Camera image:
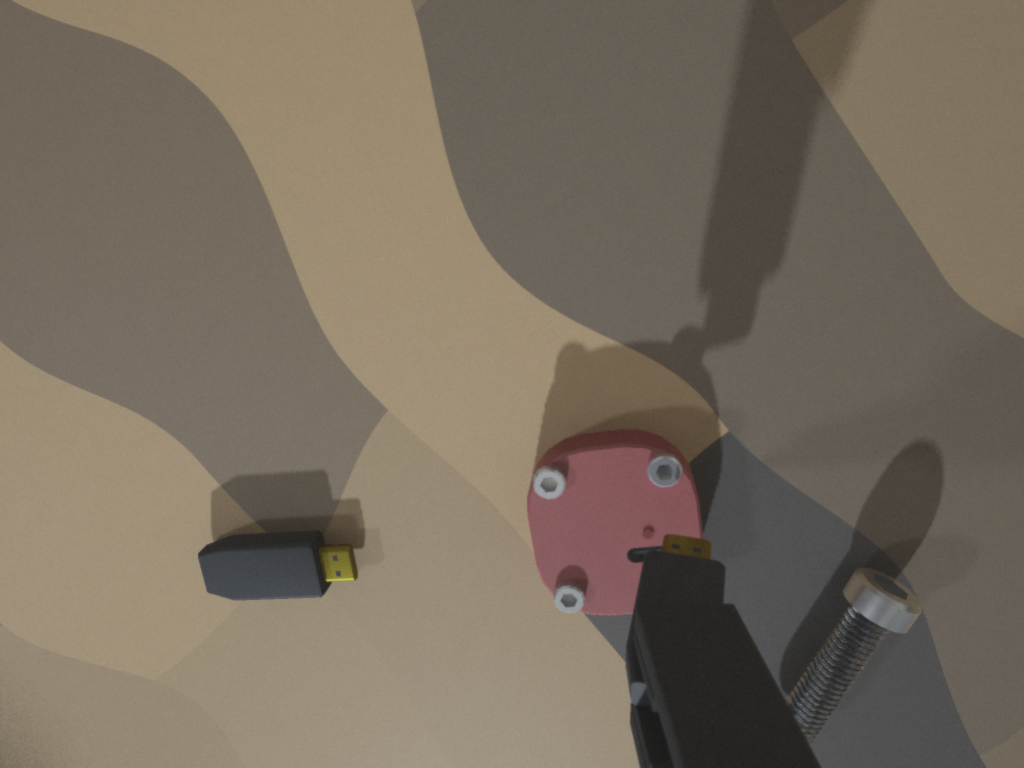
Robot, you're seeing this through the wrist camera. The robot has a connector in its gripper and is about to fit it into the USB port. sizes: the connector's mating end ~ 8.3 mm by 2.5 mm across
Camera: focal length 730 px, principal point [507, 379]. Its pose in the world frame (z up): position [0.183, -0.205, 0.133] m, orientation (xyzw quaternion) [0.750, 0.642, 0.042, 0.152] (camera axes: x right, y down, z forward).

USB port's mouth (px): [650, 554]
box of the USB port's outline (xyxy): [626, 545, 674, 562]
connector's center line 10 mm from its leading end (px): [682, 581]
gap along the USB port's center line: 6.9 mm
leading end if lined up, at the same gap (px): [652, 573]
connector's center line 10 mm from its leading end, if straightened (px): [693, 571]
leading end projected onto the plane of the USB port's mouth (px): [683, 522]
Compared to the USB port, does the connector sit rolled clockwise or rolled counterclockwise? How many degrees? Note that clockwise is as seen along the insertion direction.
9.9° clockwise
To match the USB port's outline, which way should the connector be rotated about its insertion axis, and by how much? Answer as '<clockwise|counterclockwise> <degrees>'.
counterclockwise 9.9
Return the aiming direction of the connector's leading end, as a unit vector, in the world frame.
[-0.20, 0.20, -0.96]
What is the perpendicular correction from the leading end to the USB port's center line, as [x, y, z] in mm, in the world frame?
[5.9, -6.8, 0.0]
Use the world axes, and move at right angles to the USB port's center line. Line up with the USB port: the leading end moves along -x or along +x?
+x
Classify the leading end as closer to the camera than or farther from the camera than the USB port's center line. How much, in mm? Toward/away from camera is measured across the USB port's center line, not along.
5.7 mm closer
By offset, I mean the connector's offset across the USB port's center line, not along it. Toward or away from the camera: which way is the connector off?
Toward the camera
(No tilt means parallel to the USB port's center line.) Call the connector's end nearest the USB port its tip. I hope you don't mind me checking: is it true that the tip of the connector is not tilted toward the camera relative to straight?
No
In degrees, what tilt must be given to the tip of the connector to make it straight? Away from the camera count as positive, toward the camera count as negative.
+11.4°
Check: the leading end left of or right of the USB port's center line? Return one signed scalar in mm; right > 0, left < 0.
+6.9
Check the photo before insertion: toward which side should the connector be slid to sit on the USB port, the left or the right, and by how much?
The left, 6.9 mm
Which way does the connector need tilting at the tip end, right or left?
Left
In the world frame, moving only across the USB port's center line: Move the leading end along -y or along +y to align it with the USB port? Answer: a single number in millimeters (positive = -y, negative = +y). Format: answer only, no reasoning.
+6.8
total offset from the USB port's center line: 9.0 mm
